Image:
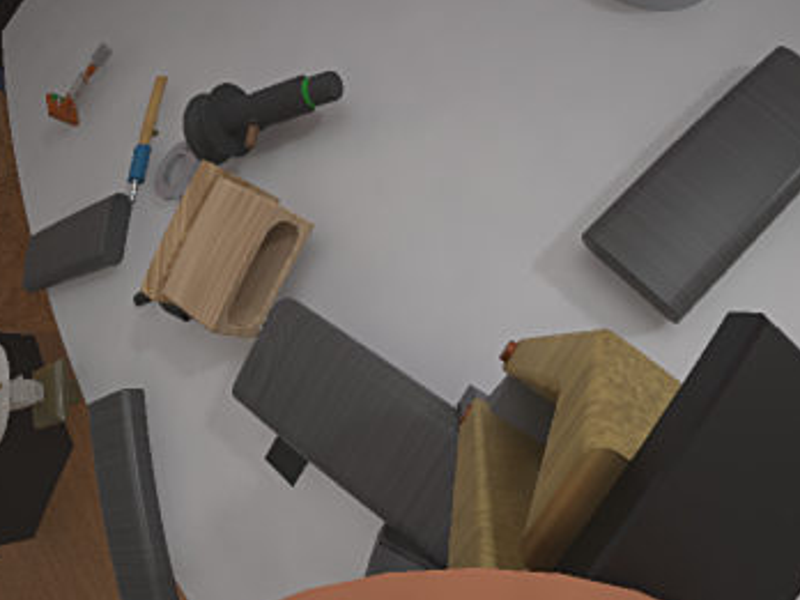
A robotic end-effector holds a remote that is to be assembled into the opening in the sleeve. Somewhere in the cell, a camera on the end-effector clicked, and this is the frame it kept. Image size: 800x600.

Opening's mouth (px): (263, 275)
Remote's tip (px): (265, 349)
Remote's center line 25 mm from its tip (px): (312, 385)
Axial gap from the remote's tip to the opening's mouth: 17.8 mm
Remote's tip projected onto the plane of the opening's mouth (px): (236, 327)
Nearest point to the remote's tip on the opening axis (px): (294, 295)
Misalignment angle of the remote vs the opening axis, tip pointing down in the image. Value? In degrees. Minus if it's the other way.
-1
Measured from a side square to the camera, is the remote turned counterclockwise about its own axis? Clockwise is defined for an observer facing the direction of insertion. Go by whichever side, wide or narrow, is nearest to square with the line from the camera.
Yes
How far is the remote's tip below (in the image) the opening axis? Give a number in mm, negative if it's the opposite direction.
21.2
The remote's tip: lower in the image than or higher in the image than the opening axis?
Lower
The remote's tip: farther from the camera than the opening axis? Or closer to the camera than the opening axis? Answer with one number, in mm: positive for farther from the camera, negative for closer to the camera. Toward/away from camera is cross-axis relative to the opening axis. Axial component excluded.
3.8
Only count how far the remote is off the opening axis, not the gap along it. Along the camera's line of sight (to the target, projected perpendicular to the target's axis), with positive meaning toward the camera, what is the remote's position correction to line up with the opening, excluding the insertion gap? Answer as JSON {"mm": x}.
{"mm": 3.8}
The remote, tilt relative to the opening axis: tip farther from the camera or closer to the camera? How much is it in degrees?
0 deg
